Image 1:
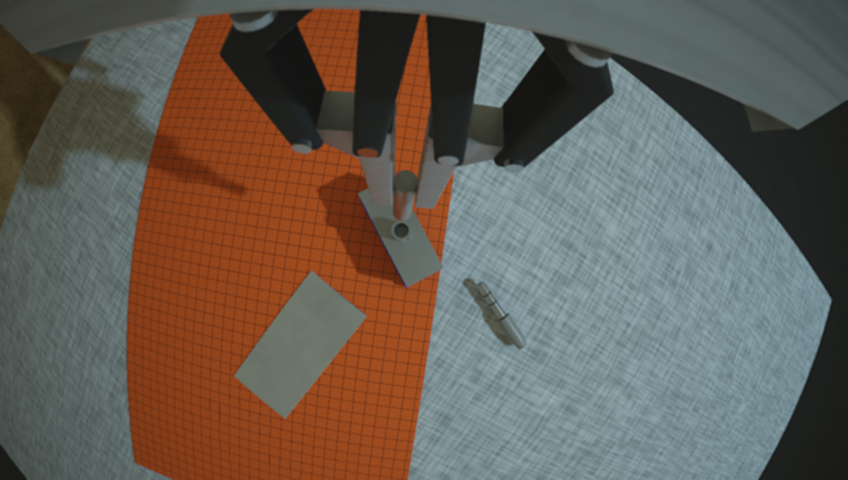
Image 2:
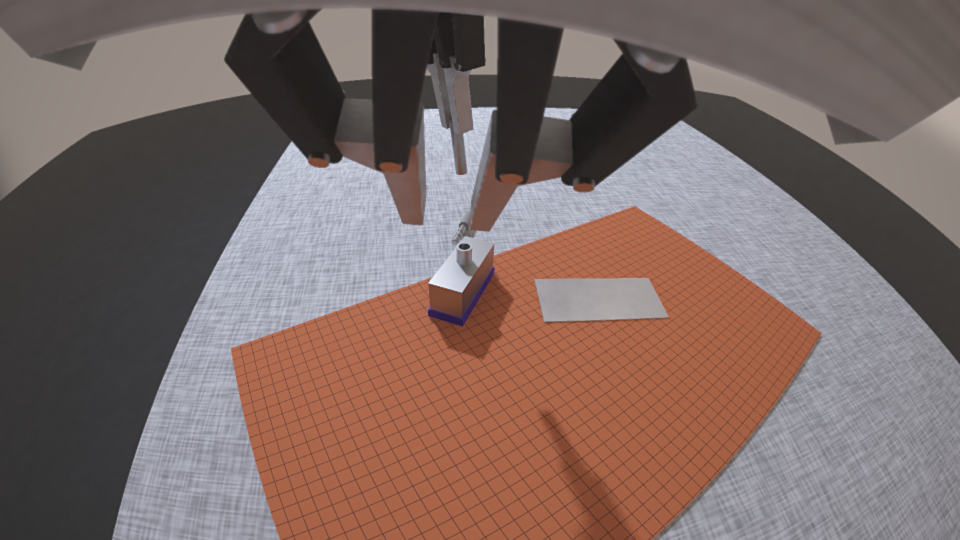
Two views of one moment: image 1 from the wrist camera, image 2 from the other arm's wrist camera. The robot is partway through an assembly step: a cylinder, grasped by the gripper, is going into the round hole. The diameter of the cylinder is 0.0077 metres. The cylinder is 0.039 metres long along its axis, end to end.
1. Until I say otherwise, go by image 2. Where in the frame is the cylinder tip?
(461, 172)
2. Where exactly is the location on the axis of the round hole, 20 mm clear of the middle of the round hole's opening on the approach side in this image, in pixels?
(464, 222)
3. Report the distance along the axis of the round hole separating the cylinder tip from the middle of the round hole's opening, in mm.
59.1 mm
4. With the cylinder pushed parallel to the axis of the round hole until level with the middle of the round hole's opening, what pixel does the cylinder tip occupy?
(461, 247)
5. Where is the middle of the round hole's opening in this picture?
(464, 246)
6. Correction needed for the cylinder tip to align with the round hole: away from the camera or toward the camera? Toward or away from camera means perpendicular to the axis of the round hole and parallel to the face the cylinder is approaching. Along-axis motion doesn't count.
away
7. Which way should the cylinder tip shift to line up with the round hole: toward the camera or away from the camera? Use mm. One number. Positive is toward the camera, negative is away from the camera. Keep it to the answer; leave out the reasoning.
-1.4
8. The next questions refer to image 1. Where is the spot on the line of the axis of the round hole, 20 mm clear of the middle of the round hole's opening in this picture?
(401, 227)
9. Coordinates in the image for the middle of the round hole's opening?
(401, 230)
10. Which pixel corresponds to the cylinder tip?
(401, 212)
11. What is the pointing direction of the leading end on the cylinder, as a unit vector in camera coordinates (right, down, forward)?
[-0.09, 0.18, 0.98]
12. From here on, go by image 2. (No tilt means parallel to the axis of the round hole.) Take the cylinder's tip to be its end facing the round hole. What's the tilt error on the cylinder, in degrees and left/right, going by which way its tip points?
6° right
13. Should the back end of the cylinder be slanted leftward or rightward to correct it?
It should be slanted rightward.
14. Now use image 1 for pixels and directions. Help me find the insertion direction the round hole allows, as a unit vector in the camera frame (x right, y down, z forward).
[-0.06, 0.06, 1.00]
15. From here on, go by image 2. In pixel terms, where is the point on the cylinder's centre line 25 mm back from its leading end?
(457, 137)
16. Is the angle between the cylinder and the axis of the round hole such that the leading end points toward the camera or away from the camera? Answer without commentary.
away
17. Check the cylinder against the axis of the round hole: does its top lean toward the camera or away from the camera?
toward
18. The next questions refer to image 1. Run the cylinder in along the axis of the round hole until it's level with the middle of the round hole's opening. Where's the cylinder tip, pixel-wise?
(401, 225)
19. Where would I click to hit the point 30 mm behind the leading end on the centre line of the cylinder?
(404, 190)
